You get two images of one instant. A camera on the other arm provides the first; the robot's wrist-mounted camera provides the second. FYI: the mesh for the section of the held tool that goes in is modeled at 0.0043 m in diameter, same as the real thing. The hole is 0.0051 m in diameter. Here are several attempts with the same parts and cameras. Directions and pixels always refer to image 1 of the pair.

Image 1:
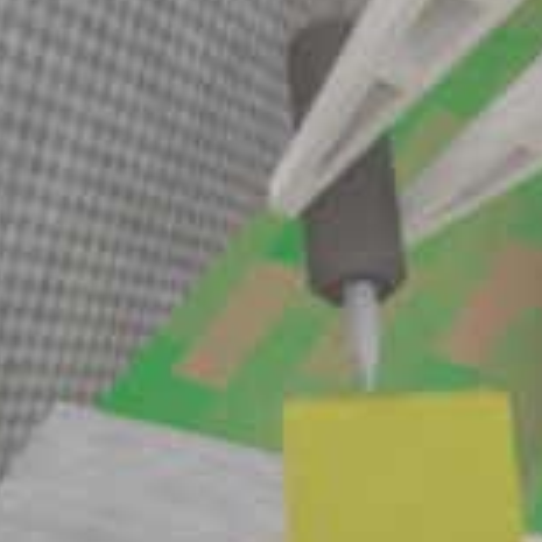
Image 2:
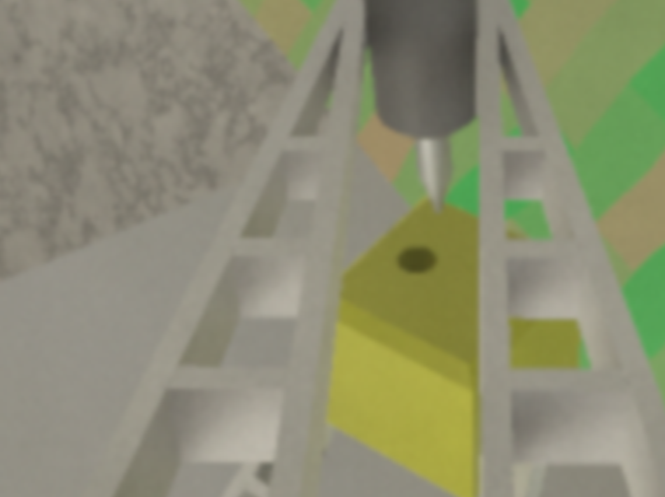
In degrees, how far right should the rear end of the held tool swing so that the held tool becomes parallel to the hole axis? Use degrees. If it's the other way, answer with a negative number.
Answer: 2.7
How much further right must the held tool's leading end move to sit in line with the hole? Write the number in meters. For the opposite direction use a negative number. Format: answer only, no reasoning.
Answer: -0.0022
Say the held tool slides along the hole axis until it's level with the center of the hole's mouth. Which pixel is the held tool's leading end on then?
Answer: (373, 447)

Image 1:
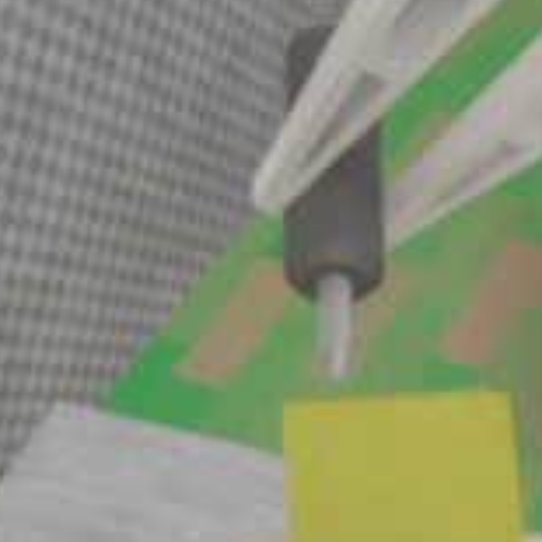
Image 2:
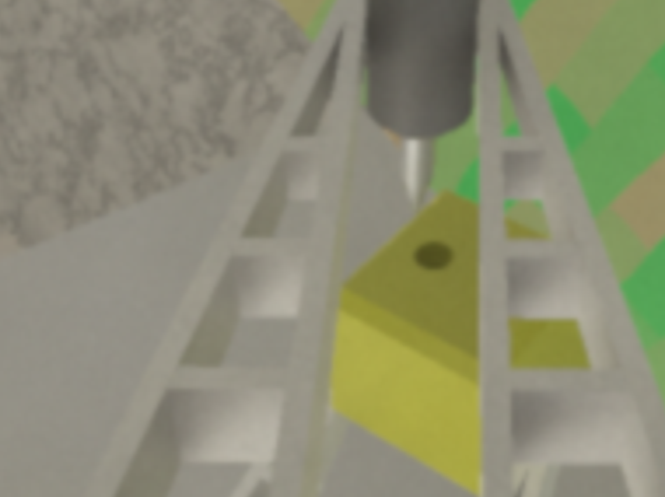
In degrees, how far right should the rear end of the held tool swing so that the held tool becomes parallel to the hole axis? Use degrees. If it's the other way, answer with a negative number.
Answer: -1.6
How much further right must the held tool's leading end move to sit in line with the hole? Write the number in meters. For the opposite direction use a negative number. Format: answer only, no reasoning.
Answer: 0.0018
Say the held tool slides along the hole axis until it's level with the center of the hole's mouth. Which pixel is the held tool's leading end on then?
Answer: (339, 437)

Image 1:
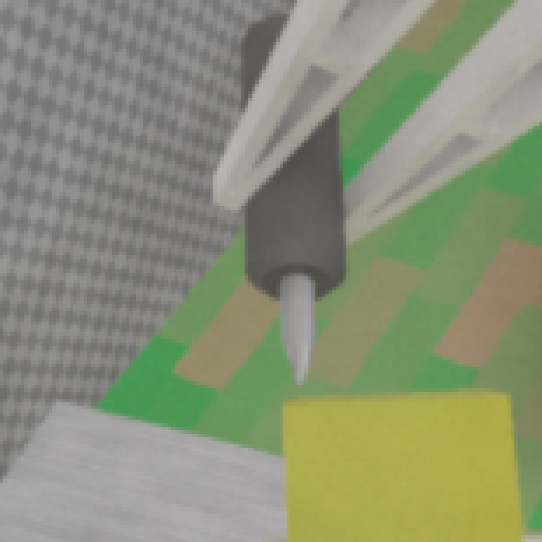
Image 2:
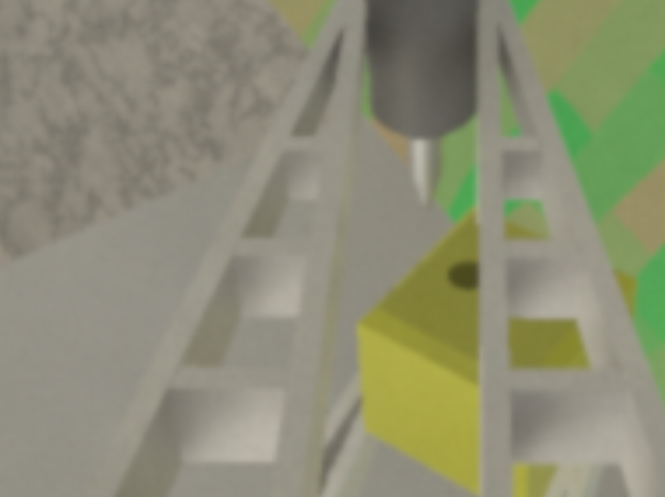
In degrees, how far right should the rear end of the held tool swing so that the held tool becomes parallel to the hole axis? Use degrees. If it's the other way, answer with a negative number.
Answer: 0.0
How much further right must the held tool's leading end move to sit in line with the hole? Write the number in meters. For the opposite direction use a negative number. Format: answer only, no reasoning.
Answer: 0.0062
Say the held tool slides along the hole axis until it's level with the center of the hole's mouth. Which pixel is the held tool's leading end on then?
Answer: (302, 443)
